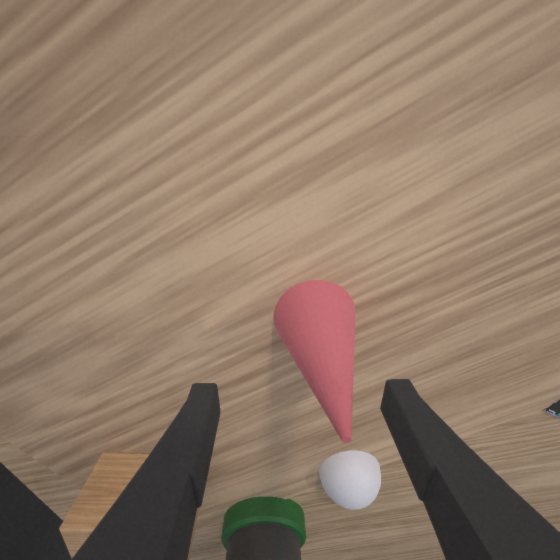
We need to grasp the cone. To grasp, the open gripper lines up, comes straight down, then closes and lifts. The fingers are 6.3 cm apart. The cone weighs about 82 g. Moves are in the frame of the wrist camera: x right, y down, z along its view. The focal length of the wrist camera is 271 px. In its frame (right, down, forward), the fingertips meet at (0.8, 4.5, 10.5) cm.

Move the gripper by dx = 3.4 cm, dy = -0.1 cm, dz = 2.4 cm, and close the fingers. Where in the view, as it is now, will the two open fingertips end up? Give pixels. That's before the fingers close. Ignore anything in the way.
(303, 373) and (435, 370)

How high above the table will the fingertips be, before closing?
6.9 cm

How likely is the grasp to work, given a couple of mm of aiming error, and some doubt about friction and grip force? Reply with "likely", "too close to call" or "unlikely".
unlikely

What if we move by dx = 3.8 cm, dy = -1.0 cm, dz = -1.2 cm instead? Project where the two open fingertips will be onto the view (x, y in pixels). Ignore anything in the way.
(324, 382) and (505, 378)

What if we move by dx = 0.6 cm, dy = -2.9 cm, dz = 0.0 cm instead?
(235, 321) and (398, 318)

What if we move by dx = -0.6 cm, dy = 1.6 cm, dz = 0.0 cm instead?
(203, 439) and (367, 435)

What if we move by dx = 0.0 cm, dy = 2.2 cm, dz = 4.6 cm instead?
(237, 401) and (351, 399)
